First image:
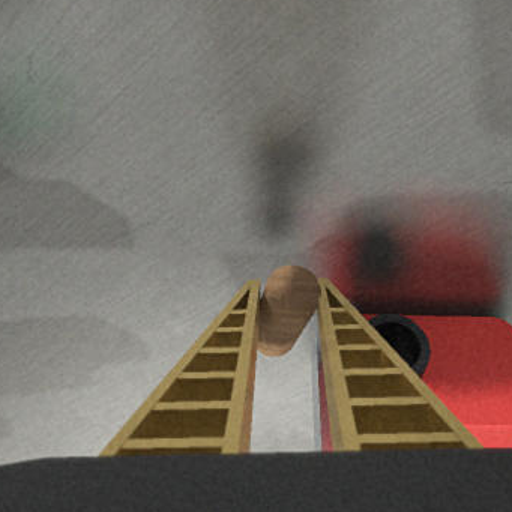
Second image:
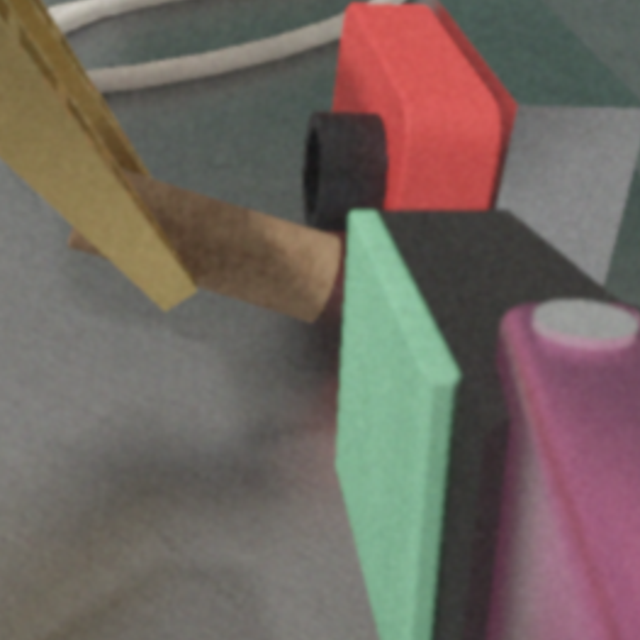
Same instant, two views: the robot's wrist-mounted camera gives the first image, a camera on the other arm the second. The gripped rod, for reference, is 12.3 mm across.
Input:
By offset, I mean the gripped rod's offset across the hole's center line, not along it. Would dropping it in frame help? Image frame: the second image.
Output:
No
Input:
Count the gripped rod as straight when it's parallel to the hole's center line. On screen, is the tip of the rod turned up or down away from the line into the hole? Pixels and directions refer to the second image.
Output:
down
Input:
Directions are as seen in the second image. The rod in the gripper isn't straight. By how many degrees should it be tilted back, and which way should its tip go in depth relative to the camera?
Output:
3°, tip toward the camera
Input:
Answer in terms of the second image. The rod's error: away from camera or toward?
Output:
Toward the camera.
